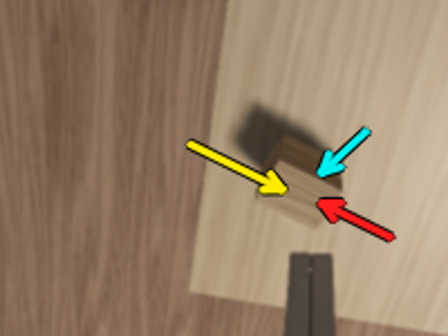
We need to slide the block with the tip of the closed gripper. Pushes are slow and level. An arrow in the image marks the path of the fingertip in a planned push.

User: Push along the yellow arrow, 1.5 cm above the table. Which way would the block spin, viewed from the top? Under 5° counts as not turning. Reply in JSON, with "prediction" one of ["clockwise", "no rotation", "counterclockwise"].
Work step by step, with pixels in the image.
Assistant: The push goes from (190, 144) to (282, 189).
In the image, it goes mostly right.
The center of mass is at (299, 181).
The push's line passes below the center of mass.
Pushing right, below the center of mass, turns it counterclockwise.
Answer: {"prediction": "counterclockwise"}
